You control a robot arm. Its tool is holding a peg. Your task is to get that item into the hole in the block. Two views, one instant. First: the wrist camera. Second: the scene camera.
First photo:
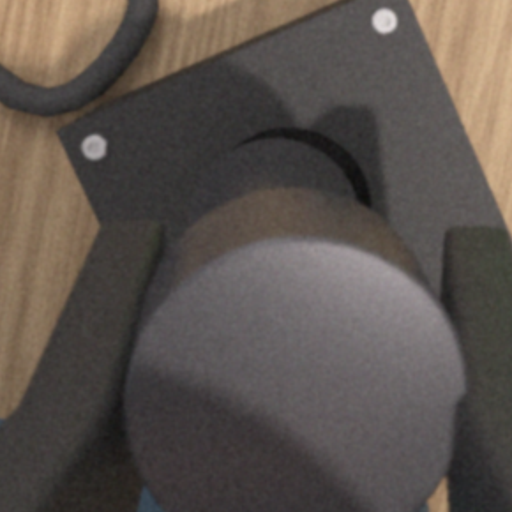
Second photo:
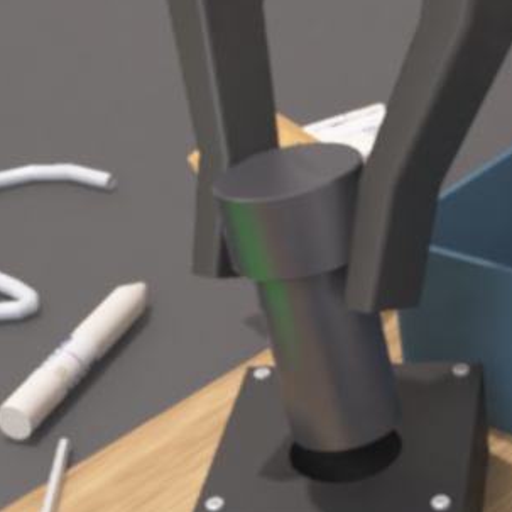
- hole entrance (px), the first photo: (289, 208)
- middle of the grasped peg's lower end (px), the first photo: (274, 221)
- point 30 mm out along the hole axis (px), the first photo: (274, 258)
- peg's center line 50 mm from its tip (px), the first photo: (290, 334)
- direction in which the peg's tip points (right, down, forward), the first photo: [-0.12, -0.11, 0.99]
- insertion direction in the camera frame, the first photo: [0.01, -0.10, 1.00]
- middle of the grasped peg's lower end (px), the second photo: (347, 421)
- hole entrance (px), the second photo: (345, 449)
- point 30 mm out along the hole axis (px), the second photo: (331, 349)
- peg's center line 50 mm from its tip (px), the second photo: (304, 243)
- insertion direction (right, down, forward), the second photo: [0.09, 0.88, 0.47]
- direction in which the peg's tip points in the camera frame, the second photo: [0.19, 0.90, 0.40]
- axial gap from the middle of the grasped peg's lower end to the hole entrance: 9.2 mm
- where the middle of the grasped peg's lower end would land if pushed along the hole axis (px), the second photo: (351, 451)
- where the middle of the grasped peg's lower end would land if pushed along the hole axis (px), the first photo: (279, 207)
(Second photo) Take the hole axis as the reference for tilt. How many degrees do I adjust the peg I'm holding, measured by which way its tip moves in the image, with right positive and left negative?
-5°
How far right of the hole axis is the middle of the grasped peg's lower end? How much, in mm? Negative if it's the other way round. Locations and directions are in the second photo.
1.4
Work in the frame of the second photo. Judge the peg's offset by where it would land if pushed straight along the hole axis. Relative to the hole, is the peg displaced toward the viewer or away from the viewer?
Toward the viewer
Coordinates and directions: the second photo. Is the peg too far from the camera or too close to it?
Too close to the camera, by 1.2 mm.
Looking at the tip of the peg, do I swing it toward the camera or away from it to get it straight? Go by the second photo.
Away
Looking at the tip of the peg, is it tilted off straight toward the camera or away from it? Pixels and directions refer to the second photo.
Toward
